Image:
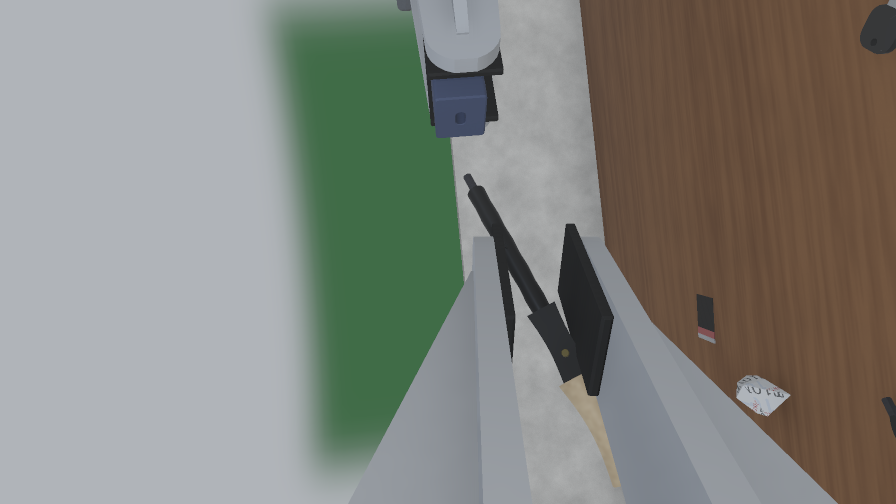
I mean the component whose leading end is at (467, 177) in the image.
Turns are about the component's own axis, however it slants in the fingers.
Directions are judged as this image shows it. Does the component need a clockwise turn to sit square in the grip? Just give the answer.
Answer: Yes

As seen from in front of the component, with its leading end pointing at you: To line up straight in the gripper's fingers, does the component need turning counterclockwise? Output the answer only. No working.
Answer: Yes
